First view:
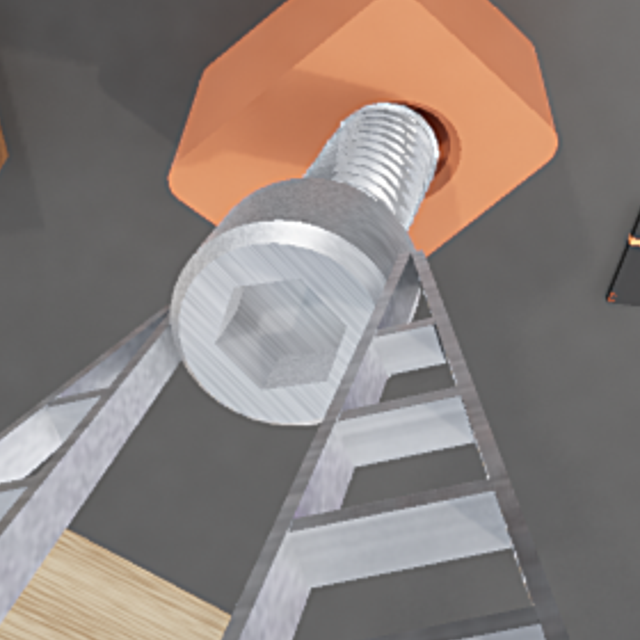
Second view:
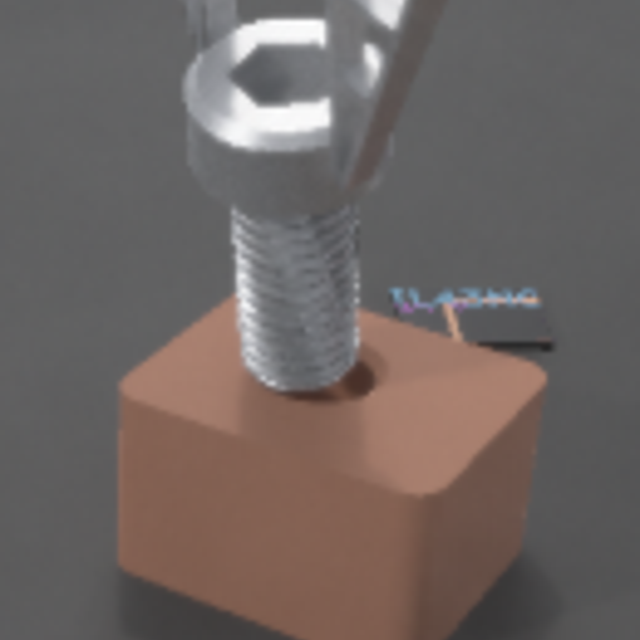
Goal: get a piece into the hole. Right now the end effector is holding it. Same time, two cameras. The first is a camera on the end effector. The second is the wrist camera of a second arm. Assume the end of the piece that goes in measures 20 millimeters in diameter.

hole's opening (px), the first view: (397, 154)
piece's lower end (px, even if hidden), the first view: (387, 149)
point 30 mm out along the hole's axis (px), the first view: (398, 257)
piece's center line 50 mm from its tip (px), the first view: (302, 298)
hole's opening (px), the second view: (317, 366)
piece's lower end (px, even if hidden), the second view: (300, 353)
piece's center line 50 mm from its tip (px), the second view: (289, 119)
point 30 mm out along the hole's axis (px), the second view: (330, 208)
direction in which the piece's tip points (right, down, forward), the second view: [0.06, 0.66, 0.75]
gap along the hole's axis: 4.1 mm
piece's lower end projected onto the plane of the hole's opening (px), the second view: (298, 374)
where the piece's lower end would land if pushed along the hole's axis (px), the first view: (387, 137)

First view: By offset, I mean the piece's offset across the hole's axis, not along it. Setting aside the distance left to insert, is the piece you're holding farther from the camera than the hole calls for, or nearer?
Nearer

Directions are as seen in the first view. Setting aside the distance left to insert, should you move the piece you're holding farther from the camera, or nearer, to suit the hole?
Farther

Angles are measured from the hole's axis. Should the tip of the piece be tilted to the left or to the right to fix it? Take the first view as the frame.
The tip should be tilted to the left.

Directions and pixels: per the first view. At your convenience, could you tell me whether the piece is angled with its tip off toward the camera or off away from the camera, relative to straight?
Away

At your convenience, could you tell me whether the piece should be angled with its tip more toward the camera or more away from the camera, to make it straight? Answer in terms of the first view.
Toward

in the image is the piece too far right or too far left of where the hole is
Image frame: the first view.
too far left

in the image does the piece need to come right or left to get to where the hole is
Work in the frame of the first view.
right

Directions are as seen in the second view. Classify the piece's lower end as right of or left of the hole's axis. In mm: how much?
left, 3.2 mm

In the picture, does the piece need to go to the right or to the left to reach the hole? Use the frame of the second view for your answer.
It needs to go to the right.
